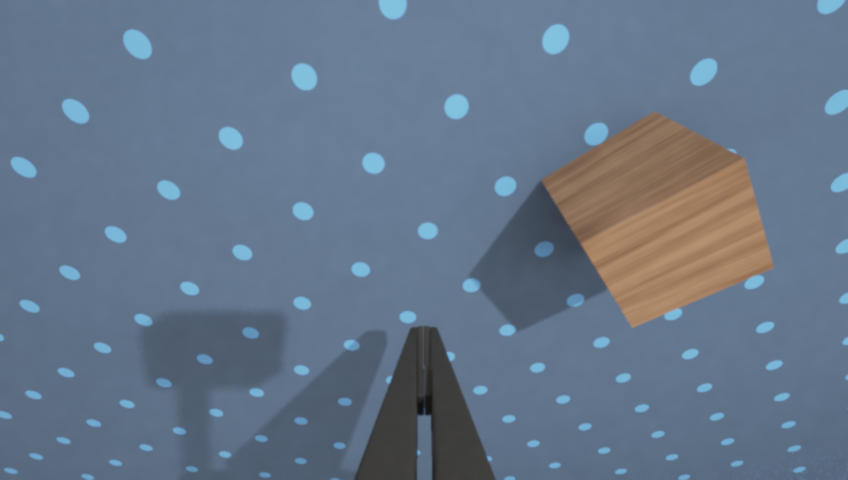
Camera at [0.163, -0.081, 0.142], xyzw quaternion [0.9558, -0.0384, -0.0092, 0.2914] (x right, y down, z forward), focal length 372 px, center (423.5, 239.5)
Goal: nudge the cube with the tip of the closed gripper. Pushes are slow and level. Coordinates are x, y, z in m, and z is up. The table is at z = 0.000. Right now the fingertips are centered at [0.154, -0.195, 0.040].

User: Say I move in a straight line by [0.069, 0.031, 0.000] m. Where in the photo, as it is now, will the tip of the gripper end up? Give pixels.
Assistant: [616, 263]

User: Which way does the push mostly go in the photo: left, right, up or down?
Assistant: right

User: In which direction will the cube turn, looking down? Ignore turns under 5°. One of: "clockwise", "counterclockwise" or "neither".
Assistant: neither
